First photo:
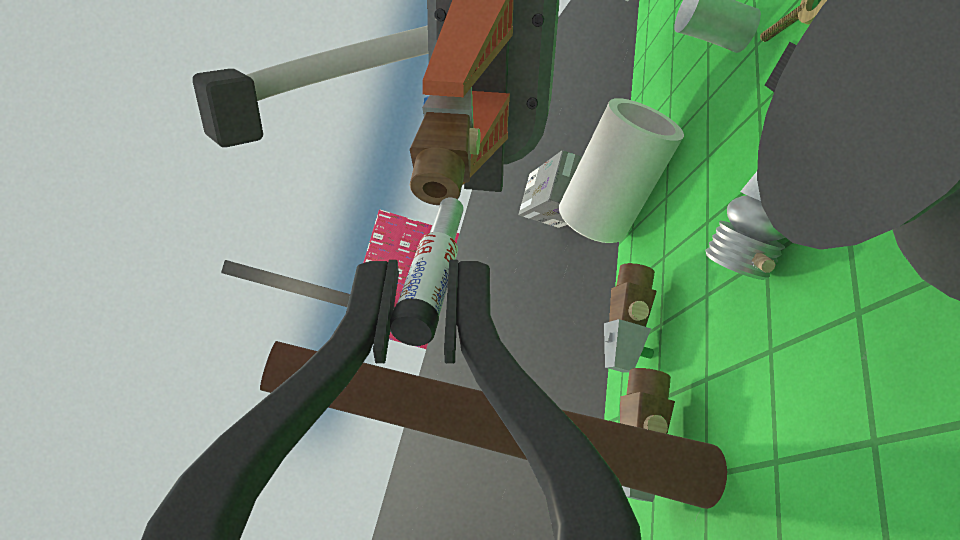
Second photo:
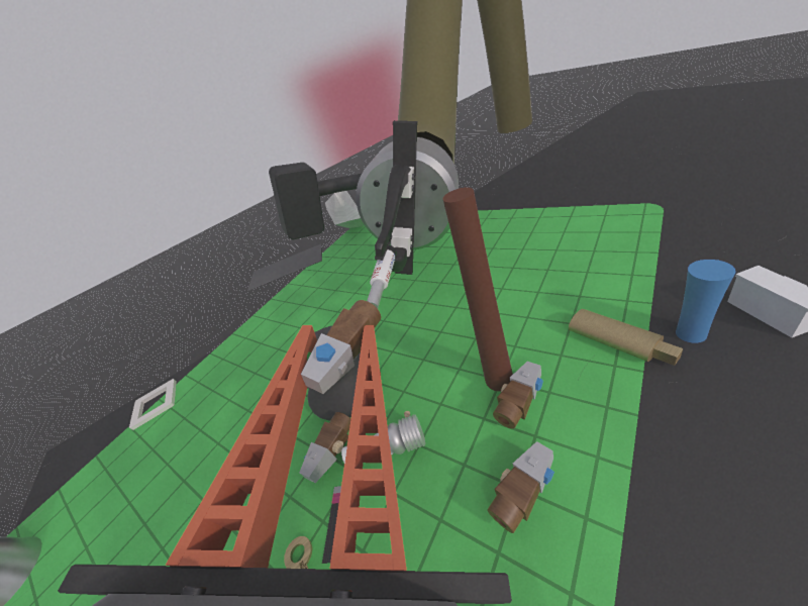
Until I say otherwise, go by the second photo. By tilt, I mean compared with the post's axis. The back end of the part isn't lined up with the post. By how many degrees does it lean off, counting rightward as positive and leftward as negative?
-17°
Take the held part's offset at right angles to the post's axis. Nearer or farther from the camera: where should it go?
farther
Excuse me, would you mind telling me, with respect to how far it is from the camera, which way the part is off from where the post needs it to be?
Too near the camera
